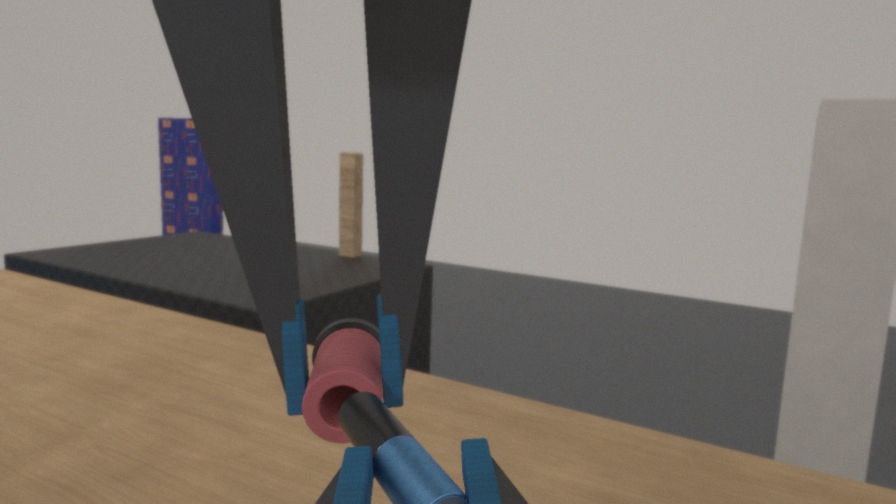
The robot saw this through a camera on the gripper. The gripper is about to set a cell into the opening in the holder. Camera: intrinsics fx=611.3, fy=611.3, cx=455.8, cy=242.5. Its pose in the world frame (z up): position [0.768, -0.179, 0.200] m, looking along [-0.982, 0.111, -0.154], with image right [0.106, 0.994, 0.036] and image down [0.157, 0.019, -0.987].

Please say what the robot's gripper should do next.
Tilt the cell's tail end 21° left and 4° to the far side, pivoting on its tip. Shift the cell 4.2 mm left and 3.3 mm to the far side. Then guide it straight in.
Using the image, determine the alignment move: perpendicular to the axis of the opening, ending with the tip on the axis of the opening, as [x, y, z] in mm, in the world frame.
[-0.1, -4.5, -2.8]
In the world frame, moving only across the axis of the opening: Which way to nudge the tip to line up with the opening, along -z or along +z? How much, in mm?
2.8 mm -z
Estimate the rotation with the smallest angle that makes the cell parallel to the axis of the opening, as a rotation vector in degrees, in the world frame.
[-1, 2, -21]
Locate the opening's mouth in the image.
(342, 407)
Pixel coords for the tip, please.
(360, 413)
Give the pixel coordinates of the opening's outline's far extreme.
(339, 429)
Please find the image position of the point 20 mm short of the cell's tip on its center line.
(392, 454)
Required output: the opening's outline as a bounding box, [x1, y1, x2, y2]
[318, 386, 365, 429]
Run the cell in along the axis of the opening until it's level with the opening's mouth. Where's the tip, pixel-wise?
(361, 396)
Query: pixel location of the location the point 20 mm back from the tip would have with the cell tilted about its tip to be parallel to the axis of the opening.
(355, 461)
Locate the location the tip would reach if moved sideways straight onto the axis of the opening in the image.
(339, 425)
